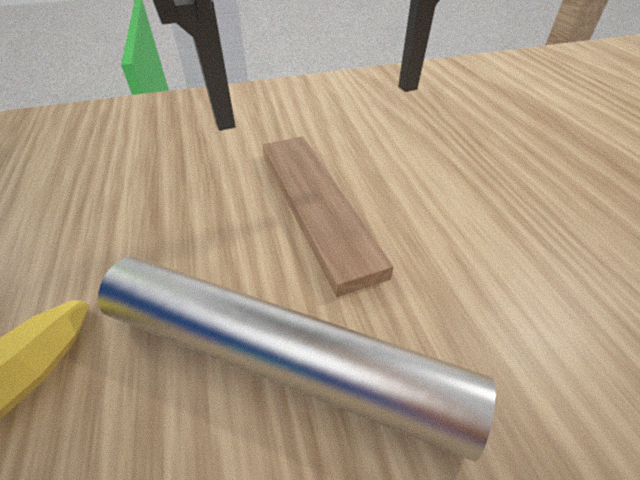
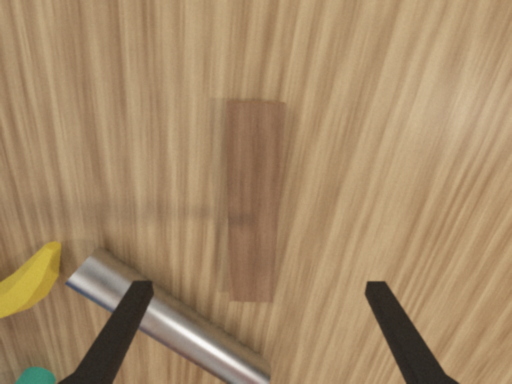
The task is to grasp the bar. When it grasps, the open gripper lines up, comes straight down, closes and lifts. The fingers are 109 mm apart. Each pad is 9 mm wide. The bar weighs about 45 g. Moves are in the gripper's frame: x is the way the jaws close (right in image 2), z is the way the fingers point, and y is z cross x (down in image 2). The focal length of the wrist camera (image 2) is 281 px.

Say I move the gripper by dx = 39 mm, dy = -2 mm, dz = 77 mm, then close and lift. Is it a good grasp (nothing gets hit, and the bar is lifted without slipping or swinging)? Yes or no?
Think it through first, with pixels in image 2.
Open fingertips: [238, 213] and [382, 213]
Their height above the table: 4 mm
Way in: a finger hits the bar at [227, 213].
Answer: No
